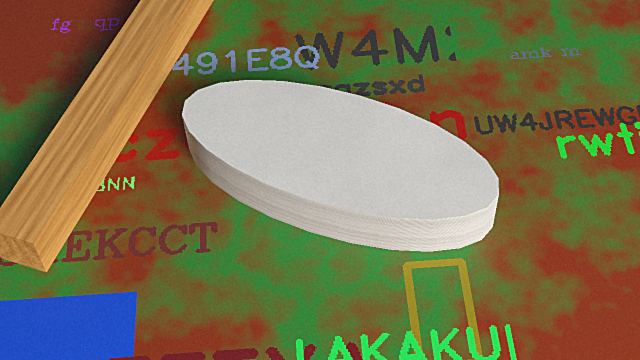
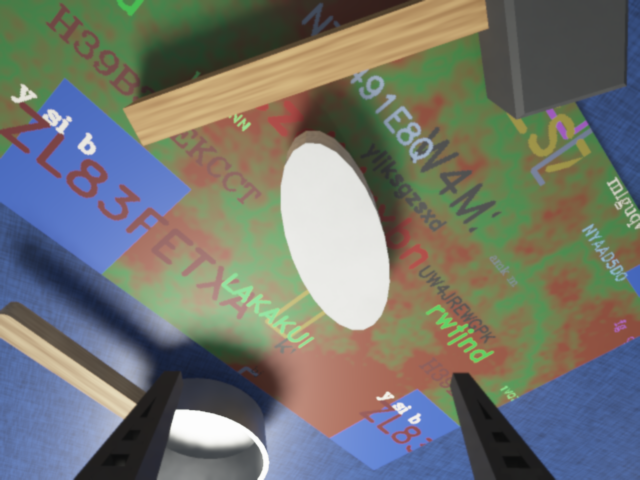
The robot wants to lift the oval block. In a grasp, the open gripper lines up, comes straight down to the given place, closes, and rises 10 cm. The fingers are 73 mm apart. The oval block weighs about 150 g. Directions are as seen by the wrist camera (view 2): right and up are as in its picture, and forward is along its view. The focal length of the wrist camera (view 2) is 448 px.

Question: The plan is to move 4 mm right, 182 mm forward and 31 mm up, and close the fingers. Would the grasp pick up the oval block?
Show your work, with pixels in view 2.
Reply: Open fingertips: [270, 249] and [377, 250]
Their height above the table: 11 mm
Way in: a finger hits the oval block at [386, 263].
Answer: No

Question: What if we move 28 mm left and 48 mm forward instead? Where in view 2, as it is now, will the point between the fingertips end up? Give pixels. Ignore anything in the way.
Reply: [244, 339]

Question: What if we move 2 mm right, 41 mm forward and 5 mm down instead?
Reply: [322, 356]
